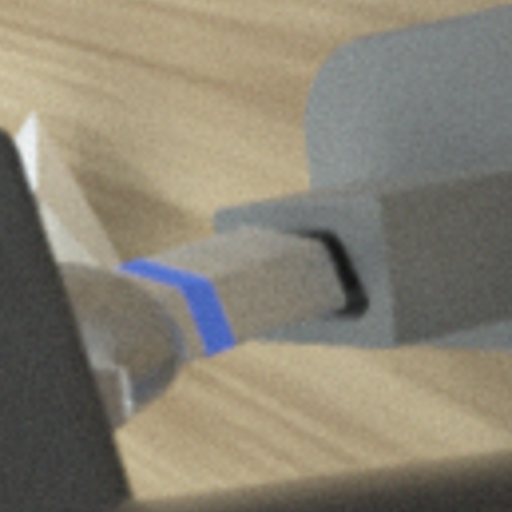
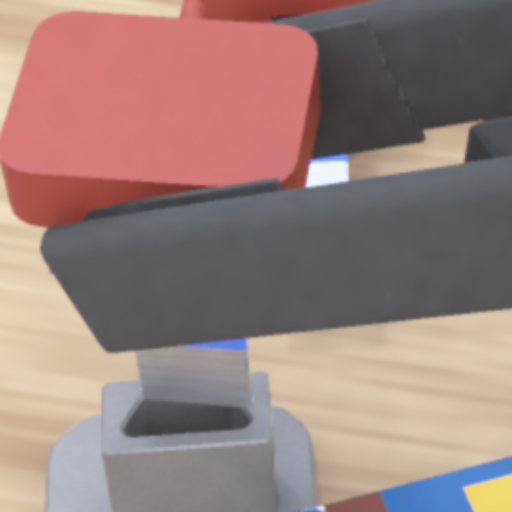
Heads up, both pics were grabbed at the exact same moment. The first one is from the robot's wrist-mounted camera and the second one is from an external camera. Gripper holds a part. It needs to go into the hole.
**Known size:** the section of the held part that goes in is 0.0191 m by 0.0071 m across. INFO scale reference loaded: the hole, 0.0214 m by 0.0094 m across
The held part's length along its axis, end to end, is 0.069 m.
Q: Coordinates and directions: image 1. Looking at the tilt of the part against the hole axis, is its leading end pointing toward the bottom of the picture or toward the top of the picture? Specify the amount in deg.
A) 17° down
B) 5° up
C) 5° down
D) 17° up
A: B
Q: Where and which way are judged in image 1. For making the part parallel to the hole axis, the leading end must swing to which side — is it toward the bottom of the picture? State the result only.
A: yes
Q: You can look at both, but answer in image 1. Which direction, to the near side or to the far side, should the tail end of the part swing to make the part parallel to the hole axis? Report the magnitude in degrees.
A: near side, 1°
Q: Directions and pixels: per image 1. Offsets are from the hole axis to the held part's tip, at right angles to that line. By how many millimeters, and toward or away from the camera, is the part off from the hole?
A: 3.0 mm toward the camera.
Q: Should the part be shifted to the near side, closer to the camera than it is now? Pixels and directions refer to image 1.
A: No
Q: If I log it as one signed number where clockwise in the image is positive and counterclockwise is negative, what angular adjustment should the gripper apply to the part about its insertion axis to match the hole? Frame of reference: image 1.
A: -11°
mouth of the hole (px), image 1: [295, 274]
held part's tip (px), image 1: [287, 261]
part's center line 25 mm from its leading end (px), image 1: [103, 323]
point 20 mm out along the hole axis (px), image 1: [152, 306]
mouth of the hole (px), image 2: [186, 410]
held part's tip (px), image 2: [200, 387]
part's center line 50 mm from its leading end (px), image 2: [173, 185]
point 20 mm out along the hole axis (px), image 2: [175, 328]
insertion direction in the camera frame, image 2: [0.00, 0.70, 0.71]
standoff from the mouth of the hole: 3.2 mm
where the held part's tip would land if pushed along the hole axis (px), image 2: [202, 400]
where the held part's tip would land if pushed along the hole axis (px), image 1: [309, 256]
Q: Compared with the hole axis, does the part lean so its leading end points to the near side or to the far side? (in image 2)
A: far side
